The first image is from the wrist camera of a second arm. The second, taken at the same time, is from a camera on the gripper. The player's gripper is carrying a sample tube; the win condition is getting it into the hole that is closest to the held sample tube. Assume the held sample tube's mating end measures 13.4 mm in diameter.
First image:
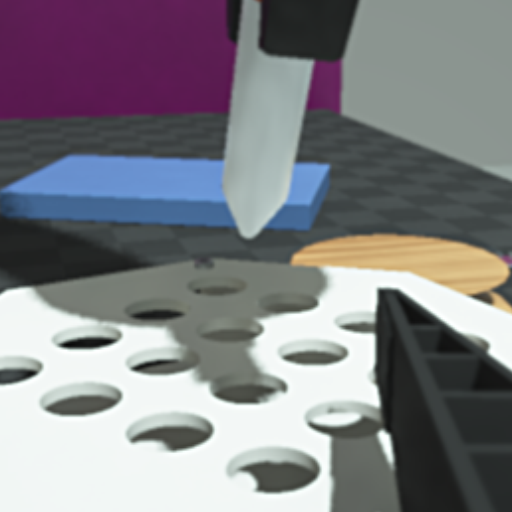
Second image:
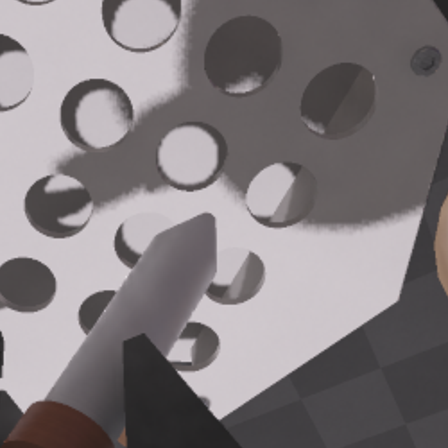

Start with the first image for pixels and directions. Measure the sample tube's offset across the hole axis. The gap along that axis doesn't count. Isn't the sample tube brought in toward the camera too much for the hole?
No
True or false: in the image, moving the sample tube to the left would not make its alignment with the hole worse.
True
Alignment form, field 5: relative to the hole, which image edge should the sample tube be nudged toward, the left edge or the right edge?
Left edge
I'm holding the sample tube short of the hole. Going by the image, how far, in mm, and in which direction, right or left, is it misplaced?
4.0 mm, right
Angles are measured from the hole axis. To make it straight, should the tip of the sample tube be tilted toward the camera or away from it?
The tip should be tilted 29° toward the camera.
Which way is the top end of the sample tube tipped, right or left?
It's tipped right.
